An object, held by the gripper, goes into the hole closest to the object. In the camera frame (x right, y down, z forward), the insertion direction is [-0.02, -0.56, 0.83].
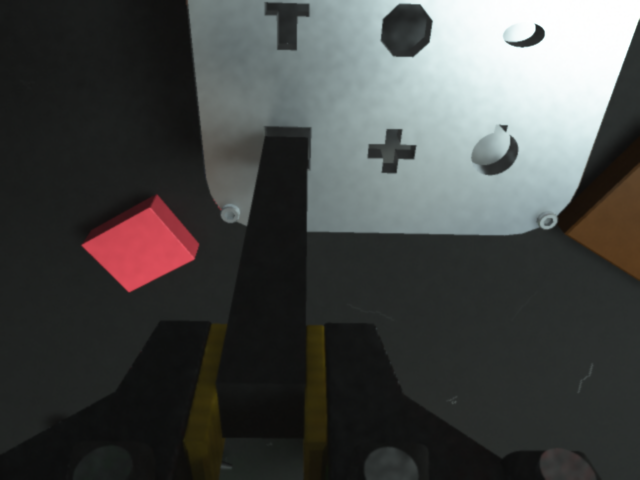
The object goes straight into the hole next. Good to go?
Yes. It's lined up and straight, so push it straight in.
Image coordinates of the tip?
[286, 156]
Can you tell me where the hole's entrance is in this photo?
[287, 149]
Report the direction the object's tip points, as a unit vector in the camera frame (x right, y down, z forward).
[-0.02, -0.56, 0.83]
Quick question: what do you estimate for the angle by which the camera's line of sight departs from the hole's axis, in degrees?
24°
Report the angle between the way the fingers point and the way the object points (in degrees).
0°
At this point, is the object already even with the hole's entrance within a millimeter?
no
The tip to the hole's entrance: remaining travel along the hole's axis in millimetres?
4.6 mm
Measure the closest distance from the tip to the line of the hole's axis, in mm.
0.2 mm
